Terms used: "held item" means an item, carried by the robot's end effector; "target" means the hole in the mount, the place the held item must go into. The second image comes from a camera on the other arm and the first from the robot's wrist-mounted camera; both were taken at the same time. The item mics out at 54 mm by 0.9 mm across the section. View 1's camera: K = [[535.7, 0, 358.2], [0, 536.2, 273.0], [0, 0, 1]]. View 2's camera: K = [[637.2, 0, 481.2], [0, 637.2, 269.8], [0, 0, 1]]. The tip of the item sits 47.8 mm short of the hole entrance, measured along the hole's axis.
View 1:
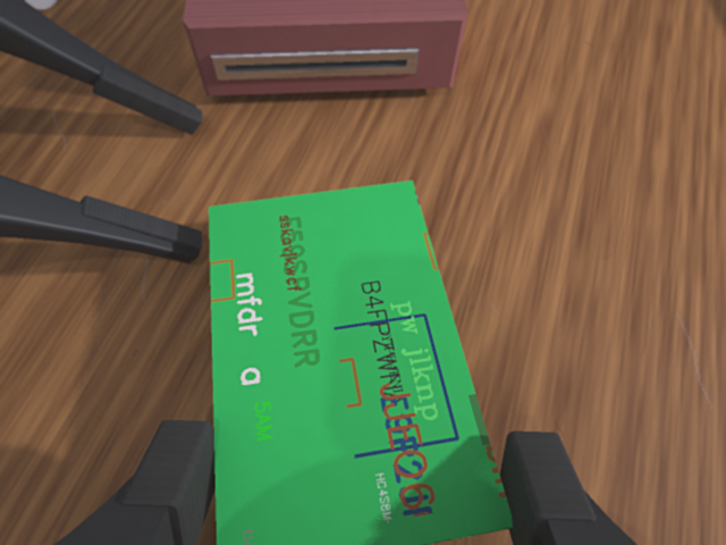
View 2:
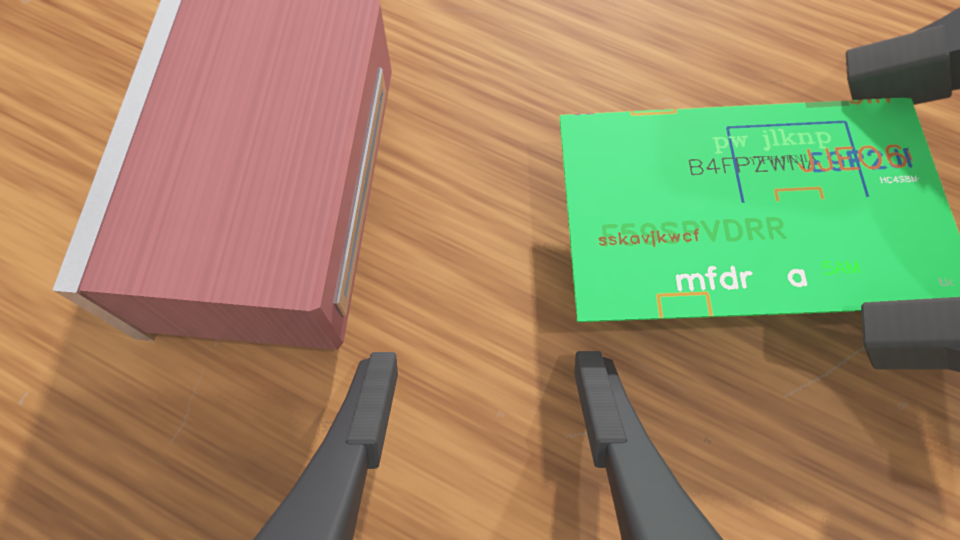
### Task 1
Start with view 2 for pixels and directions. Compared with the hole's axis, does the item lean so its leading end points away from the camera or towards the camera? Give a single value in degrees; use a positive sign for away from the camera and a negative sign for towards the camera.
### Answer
0
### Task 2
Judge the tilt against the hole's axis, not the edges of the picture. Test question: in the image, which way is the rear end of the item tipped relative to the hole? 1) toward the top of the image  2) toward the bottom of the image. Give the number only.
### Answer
1
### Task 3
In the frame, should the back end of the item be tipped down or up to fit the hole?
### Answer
down
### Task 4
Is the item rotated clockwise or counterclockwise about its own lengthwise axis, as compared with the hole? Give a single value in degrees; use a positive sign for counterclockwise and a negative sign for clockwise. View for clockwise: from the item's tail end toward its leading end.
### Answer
0
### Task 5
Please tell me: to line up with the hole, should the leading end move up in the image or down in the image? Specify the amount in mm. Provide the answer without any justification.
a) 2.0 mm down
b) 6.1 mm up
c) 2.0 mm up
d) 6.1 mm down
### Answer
c
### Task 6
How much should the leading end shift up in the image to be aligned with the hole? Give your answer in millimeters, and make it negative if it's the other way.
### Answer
2.0
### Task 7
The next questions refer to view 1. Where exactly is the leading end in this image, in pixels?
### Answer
(312, 193)
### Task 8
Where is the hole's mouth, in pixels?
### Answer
(316, 65)
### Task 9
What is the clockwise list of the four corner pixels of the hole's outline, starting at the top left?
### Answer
(223, 65), (407, 59), (406, 66), (225, 72)
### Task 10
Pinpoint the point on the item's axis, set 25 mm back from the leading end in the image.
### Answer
(325, 272)
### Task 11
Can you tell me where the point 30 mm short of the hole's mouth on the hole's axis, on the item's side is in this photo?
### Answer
(317, 140)
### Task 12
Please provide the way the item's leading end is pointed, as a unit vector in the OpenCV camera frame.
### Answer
[-0.17, -0.83, 0.53]
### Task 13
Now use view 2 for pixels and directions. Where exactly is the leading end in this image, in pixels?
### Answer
(567, 211)
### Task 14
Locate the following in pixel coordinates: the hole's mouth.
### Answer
(365, 186)
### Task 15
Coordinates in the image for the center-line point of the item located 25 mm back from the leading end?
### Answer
(675, 206)
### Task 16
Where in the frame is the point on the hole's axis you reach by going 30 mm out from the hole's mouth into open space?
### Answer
(492, 196)
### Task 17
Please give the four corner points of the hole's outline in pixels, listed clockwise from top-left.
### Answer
(382, 86), (383, 93), (346, 298), (343, 294)
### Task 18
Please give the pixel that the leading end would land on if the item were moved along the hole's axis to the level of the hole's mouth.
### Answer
(364, 194)
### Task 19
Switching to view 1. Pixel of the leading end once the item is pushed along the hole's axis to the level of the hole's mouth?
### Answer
(310, 68)
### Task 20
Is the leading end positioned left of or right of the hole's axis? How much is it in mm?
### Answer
1.7 mm left
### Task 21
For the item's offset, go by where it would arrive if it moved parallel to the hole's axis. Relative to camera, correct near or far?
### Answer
Near
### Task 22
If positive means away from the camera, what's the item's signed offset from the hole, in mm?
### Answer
+0.9 mm
